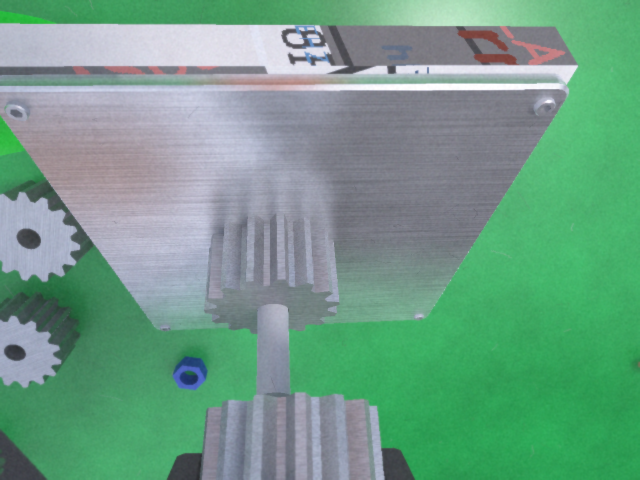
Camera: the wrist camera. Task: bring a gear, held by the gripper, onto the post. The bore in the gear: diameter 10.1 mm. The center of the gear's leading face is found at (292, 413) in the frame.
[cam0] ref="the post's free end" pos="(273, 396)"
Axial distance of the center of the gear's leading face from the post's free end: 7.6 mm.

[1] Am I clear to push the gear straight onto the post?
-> No. Shift the gear 5 mm left and 14 mm away from the camera. Then slide it straight on.
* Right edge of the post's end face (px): (290, 396)
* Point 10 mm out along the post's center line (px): (273, 434)
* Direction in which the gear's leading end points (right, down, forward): [-0.04, -0.85, 0.53]
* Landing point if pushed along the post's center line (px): (291, 382)
